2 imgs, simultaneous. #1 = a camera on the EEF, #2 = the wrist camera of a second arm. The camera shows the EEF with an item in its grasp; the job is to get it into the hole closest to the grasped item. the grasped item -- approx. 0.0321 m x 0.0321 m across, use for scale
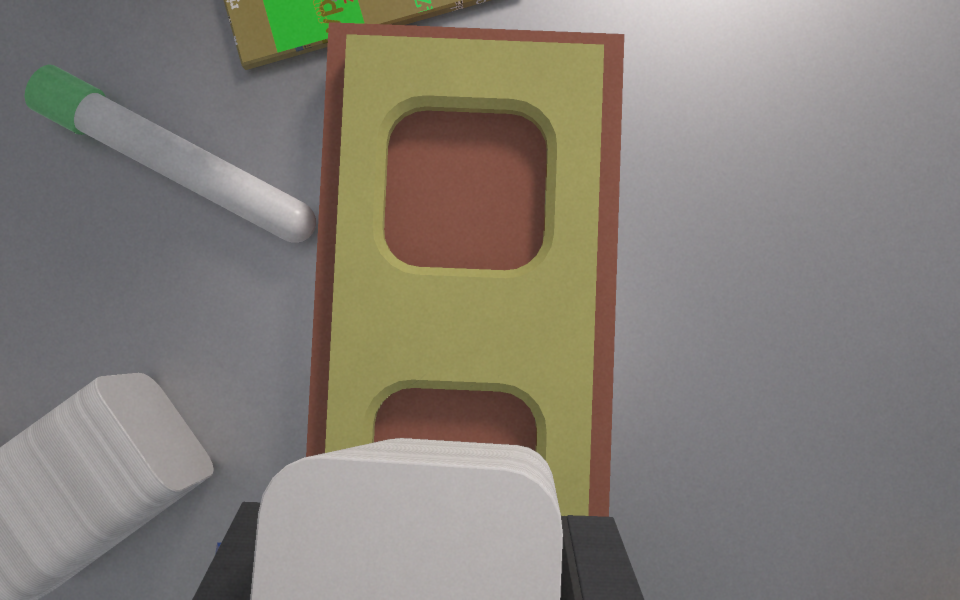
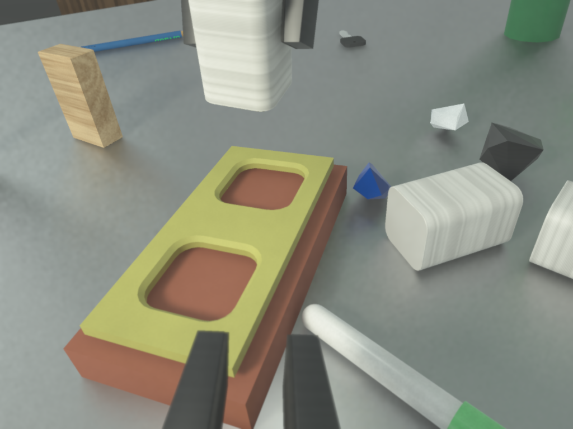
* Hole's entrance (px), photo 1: [452, 474]
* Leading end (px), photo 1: [453, 540]
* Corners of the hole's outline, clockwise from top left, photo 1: [373, 386], [539, 393], [533, 562], [365, 555]
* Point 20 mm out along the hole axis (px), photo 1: [449, 491]
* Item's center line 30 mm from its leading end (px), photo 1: [427, 581]
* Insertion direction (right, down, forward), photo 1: [0.00, 0.05, 1.00]
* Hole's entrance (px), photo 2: [262, 181]
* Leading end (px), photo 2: [249, 89]
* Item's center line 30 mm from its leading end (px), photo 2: [243, 19]
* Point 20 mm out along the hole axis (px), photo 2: [258, 146]
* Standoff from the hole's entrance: 47.1 mm
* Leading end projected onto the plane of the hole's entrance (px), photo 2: [260, 178]
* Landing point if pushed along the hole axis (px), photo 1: [460, 486]
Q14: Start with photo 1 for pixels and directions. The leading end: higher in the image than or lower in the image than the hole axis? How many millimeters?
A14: Lower, 2.7 mm
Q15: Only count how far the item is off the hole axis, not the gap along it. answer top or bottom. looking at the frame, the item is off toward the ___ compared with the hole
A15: bottom
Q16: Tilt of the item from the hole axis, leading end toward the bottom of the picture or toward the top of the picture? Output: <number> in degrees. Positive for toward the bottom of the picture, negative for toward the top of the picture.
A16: 4.9
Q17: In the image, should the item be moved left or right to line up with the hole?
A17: Left
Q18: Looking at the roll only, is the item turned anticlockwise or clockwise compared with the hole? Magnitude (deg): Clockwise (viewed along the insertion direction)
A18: Clockwise, 0.7°
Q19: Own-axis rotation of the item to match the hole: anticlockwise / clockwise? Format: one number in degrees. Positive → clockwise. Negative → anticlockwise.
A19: -0.7
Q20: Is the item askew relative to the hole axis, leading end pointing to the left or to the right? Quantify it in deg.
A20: Right, 4.2°
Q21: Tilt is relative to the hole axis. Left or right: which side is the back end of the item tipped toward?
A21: Left
